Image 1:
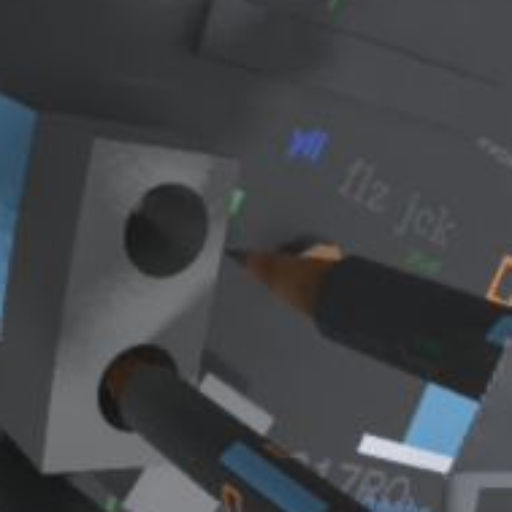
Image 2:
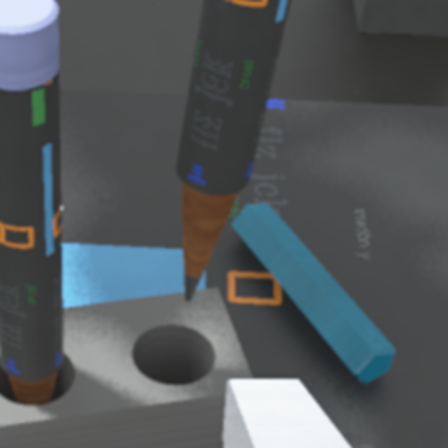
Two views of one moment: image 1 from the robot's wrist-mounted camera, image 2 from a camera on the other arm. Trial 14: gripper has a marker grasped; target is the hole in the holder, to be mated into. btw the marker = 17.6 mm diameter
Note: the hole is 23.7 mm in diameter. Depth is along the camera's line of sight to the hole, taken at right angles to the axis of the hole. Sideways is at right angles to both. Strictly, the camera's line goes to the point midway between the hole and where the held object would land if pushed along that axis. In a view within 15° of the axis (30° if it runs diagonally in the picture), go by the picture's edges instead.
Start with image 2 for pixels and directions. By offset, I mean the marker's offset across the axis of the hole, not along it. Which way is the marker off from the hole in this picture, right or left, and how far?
Right, 2.4 mm
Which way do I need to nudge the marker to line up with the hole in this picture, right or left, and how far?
Left, 2.4 mm
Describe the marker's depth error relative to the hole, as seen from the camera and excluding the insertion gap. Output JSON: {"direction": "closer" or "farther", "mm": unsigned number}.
{"direction": "closer", "mm": 2.0}
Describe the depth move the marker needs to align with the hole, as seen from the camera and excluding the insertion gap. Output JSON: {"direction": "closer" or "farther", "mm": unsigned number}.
{"direction": "farther", "mm": 2.0}
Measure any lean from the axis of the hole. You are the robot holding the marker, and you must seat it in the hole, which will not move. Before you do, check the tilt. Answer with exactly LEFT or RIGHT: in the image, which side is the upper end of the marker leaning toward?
RIGHT
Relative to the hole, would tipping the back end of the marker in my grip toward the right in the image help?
No
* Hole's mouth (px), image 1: (167, 230)
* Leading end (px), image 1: (228, 252)
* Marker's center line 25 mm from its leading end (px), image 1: (294, 278)
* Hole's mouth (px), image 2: (173, 354)
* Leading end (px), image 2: (187, 299)
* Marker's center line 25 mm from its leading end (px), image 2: (202, 227)
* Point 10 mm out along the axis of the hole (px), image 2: (175, 329)
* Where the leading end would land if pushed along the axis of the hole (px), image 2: (181, 360)
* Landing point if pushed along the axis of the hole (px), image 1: (177, 224)
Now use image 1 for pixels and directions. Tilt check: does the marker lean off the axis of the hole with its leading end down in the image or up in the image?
Down
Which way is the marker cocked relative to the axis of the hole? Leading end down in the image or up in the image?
Down
